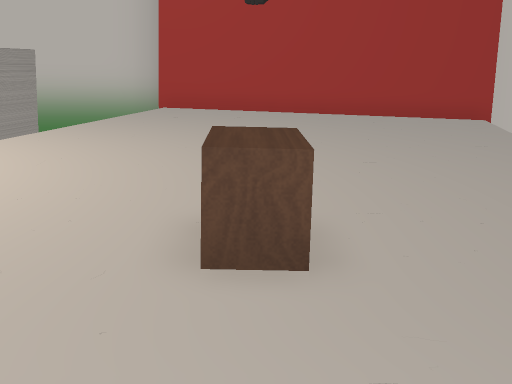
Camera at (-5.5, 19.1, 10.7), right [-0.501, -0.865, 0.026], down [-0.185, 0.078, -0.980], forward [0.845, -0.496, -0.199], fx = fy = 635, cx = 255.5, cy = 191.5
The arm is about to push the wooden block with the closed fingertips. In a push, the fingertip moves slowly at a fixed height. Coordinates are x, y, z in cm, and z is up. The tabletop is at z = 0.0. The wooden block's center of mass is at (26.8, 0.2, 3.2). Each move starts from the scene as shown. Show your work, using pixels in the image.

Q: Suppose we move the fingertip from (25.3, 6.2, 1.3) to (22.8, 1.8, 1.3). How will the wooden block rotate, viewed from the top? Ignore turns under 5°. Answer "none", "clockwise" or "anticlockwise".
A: Center of mass: (254, 189)
Path: (171, 238) to (265, 240)
Looking along the push, its line passes 4.2 cm right of the center of mass.
Pushing on the right turns it counterclockwise.
Answer: anticlockwise

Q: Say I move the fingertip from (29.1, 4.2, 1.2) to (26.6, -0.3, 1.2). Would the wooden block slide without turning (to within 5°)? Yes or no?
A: Center of mass: (254, 189)
Path: (178, 220) to (262, 222)
The line of the push goes through the center of mass.
That leaves almost no lever to turn it.
Answer: Yes

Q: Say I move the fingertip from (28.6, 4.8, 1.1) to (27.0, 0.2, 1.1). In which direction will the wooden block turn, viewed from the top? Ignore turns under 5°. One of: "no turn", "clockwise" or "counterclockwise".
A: Center of mass: (254, 189)
Path: (171, 225) to (252, 224)
Looking along the push, its line passes 0.1 cm left of the center of mass.
That leaves almost no lever to turn it.
Answer: no turn

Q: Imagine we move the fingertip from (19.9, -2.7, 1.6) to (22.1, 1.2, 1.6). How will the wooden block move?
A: Center of mass: (254, 189)
Path: (365, 239) to (281, 237)
Looking along the push, its line passes 4.6 cm left of the center of mass.
Pushing on the left turns it clockwise.
Answer: It slides, and turns clockwise by about 25° (seen from above).

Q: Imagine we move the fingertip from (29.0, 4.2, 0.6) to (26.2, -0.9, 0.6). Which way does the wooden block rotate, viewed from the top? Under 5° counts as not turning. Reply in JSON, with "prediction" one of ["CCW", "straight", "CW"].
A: Center of mass: (254, 189)
Path: (178, 230) to (274, 232)
The line of the push goes through the center of mass.
That leaves almost no lever to turn it.
Answer: {"prediction": "straight"}

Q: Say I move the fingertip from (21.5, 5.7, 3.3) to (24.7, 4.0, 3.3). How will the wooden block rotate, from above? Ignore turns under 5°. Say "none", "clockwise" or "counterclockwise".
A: Center of mass: (254, 189)
Path: (210, 217) to (214, 201)
Looking along the push, its line passes 2.3 cm left of the center of mass.
Pushing on the left turns it clockwise.
Answer: clockwise
